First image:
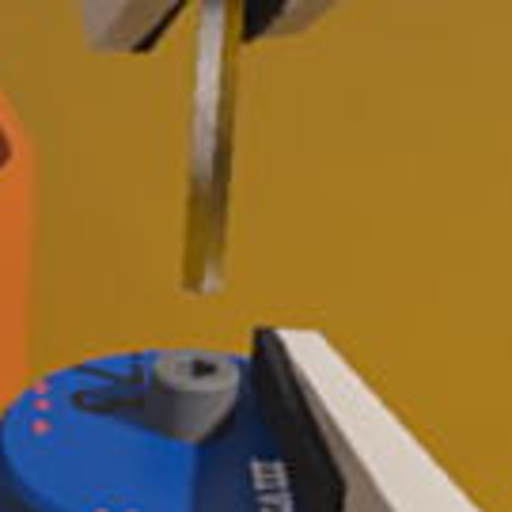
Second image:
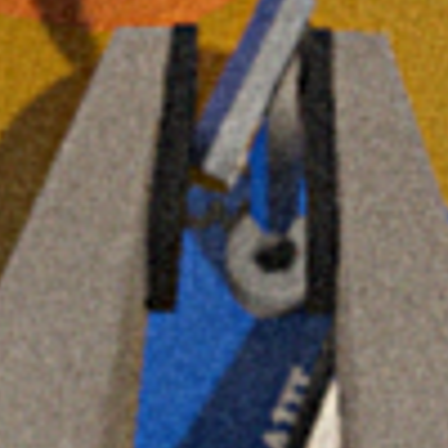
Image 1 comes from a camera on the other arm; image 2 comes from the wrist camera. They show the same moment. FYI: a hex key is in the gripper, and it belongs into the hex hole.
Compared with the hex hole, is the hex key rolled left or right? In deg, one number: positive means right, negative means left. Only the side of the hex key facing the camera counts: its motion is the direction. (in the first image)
0
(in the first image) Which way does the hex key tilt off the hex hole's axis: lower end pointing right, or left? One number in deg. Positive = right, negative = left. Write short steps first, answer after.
Lower end at (201,285)
20 mm back along its center line: (215,86)
If it were straight, that would be at (217,86)
The difference has a component of 1.3 px left
At about 10.96 px/mm, that's 1.3 / 10.96 = 0.1 mm
Its rear end leans asin(0.1 / 20) = 0° that way
So: 0
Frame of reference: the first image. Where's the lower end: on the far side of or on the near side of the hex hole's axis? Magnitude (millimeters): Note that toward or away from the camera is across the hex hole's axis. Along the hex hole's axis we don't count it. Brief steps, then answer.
The first image: lower end at (201,285), hex hole at (194,366)
The second image: lower end at (275,216), hex hole at (273,250)
Let g be the gap along the axis, d the offset away from the first image's camera, and s the offset to the right in the first image
s ≈ 0.1 mm
In the first image it looks 7.8 mm out along the axis: 0.89 g + 0.45 d = 7.8
In the second image it looks 3.0 mm out along the axis: 0.35 g + 0.83 d - 0.43 s = 3.0
Solving: g = 8.8 mm, d = 0.0 mm
So: 0.0 mm
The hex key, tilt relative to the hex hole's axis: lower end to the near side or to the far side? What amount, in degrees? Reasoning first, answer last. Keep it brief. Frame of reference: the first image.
Lower end at (201,285)
20 mm back along its center line: (215,86)
If it were straight, that would be at (217,86)
The difference has a component of 0.0 px to the near side
At about 3.48 px/mm, that's 0.0 / 3.48 = 0.0 mm
Its rear end leans asin(0.0 / 20) = 0° that way
So: 0°
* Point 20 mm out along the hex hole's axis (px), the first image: (209,176)
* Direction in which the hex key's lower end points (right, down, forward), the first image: [-0.03, 0.90, 0.44]
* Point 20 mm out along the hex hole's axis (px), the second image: (277,165)
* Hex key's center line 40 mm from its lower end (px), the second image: (280,14)
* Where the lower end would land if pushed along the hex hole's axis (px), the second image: (274,251)
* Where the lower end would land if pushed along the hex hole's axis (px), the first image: (194,366)
